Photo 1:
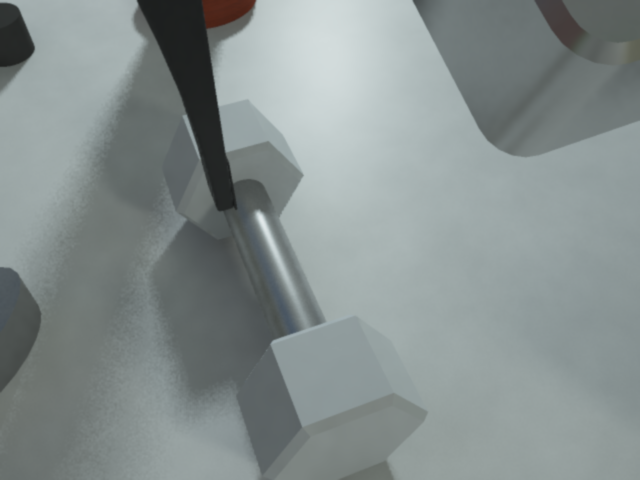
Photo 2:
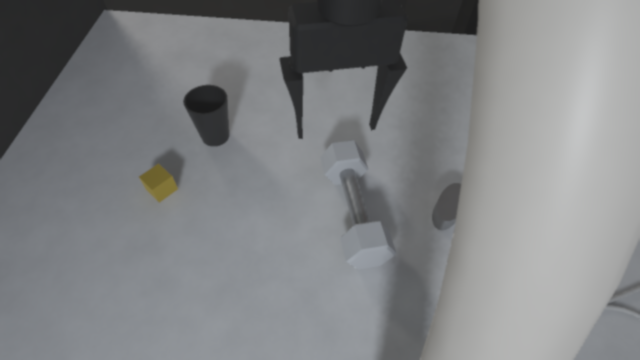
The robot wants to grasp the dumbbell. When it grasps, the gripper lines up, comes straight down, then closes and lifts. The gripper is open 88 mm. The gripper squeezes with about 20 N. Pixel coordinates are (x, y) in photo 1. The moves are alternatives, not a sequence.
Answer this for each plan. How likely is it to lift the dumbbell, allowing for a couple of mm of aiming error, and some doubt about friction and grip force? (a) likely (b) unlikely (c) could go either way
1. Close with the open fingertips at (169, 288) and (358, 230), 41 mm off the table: b
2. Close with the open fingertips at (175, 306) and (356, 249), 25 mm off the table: a
